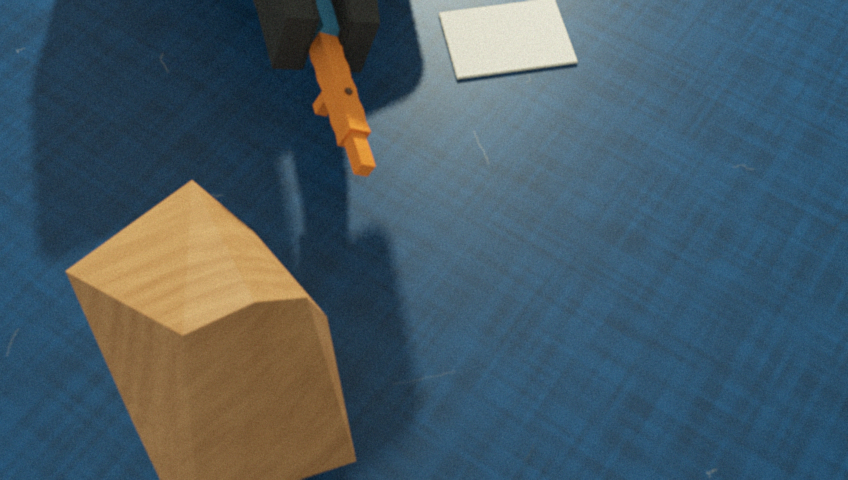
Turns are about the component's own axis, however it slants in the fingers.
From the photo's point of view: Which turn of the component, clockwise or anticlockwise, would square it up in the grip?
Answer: Anticlockwise

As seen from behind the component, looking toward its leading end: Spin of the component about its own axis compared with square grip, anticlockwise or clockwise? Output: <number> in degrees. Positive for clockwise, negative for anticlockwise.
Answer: -16

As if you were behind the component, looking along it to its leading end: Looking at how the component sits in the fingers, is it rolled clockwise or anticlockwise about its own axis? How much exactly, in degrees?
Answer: 16° anticlockwise

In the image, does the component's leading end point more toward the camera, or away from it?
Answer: Toward
